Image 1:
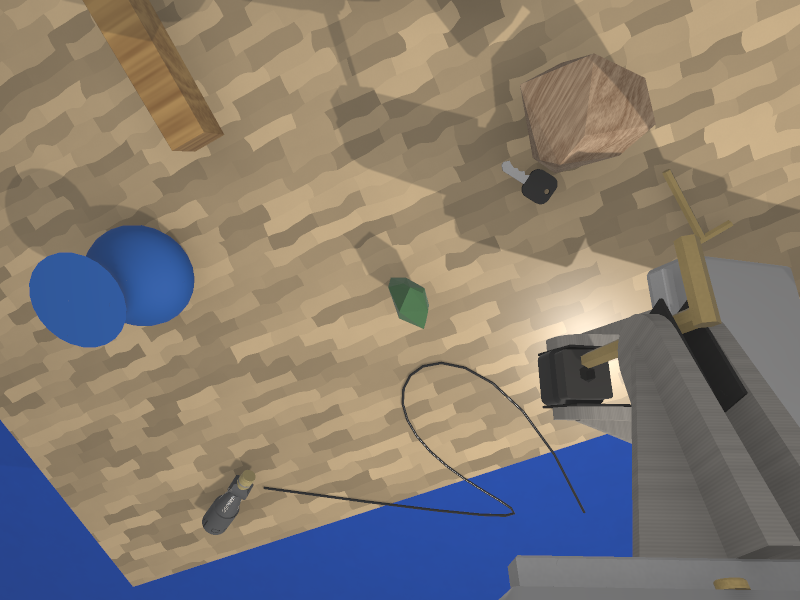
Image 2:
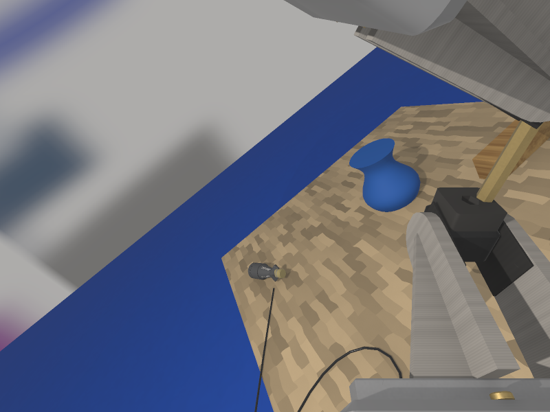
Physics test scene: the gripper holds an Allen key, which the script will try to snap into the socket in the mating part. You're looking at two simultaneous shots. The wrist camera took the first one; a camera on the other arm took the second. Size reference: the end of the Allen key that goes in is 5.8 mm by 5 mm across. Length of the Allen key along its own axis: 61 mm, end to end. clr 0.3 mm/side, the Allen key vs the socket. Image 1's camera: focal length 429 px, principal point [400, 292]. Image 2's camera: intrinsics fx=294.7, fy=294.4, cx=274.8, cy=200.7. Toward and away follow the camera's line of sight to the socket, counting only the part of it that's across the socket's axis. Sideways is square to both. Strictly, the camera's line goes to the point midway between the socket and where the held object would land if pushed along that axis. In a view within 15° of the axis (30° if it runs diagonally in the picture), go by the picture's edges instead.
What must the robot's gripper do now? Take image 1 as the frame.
Swing the Allen key's tail end 2° down in the image and 3° closer to the camera, pivoting on its tip. Move the Allen key 0.4 cm down in the image and 0.1 cm closer to the camera. Then guide it straight in.
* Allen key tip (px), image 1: [587, 360]
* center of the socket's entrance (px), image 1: [587, 373]
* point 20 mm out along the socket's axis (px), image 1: [615, 366]
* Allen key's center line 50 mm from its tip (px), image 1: [681, 322]
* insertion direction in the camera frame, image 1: [-0.04, 0.30, 0.95]
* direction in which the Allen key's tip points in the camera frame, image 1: [-0.09, 0.35, 0.93]
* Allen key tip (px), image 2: [483, 198]
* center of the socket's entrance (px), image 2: [470, 200]
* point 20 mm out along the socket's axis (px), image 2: [493, 151]
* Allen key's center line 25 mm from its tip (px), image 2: [522, 136]
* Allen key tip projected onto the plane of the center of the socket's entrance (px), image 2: [482, 200]
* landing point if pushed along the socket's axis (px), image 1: [586, 361]
